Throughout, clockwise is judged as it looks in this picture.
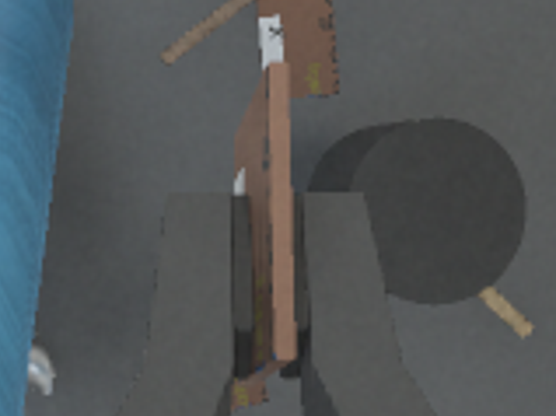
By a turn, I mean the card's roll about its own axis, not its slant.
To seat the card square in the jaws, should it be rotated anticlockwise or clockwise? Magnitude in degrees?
6° anticlockwise
